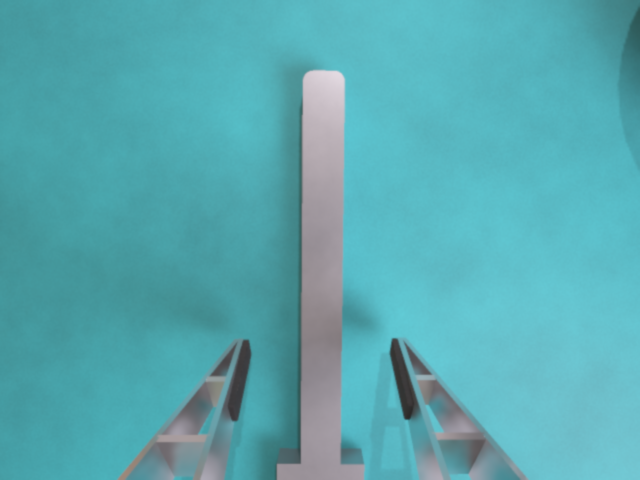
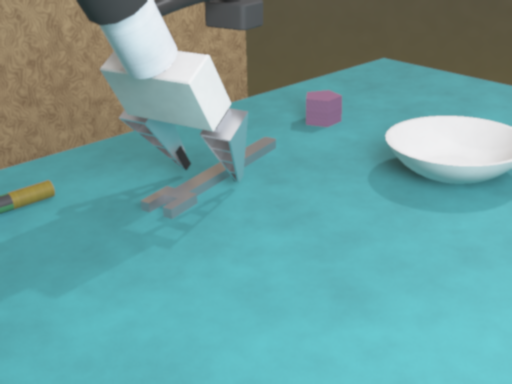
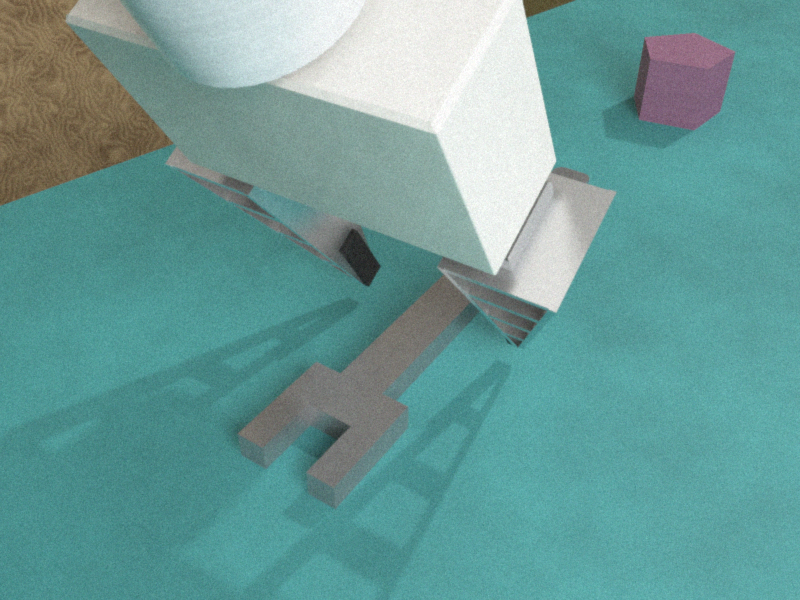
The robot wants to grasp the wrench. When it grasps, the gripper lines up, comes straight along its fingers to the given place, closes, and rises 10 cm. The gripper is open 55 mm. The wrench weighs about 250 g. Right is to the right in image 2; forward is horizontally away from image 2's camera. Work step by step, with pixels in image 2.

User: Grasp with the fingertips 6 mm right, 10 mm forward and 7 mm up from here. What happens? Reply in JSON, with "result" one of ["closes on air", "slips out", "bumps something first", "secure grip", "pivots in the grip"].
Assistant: Open fingertips: [195, 156] and [242, 167]
Their height above the table: 15 mm
Way in: clear.
Between the pads: nothing. They close 4 mm short of it.
Answer: {"result": "closes on air"}
